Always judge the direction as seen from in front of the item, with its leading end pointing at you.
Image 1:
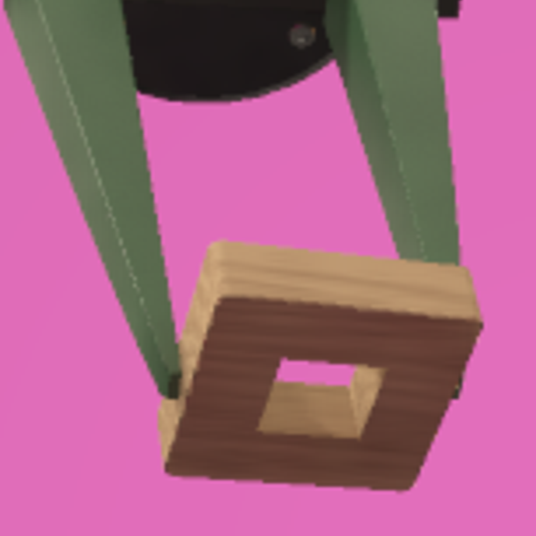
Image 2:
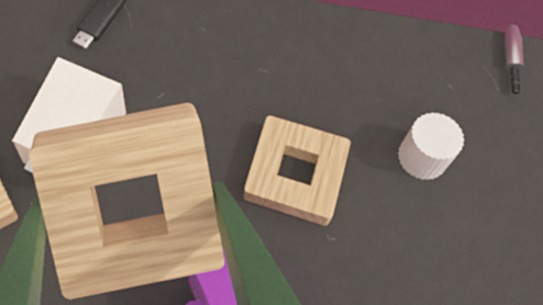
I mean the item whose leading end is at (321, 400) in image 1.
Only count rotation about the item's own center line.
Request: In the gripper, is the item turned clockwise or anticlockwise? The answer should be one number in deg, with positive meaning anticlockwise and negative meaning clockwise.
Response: -6.6
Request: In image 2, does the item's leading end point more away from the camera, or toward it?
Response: away
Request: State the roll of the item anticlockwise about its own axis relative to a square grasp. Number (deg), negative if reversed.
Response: -6.6
